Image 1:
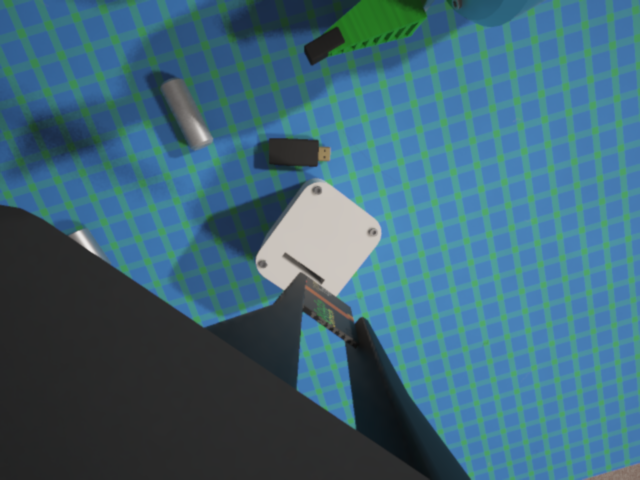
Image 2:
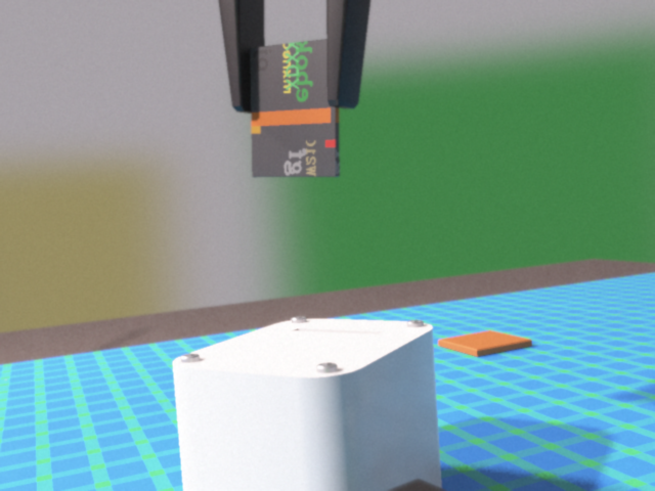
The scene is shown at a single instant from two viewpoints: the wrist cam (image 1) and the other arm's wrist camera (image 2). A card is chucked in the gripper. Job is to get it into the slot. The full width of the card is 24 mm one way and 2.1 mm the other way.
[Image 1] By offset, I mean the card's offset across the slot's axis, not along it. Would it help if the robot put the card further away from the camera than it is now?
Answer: Yes

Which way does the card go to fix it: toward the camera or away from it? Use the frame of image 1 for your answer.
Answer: Away from the camera, 2 mm.

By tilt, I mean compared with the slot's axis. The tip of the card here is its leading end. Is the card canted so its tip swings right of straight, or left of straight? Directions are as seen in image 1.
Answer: Right

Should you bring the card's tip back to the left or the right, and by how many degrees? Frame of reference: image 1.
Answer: The left, 3.0°

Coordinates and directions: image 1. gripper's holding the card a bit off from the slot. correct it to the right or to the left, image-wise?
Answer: to the left

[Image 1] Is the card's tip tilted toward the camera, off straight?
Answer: No.

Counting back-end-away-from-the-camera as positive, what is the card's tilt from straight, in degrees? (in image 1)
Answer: -2.8 degrees

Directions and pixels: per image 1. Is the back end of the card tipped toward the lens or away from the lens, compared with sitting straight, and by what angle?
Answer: Toward the lens, 2.8°
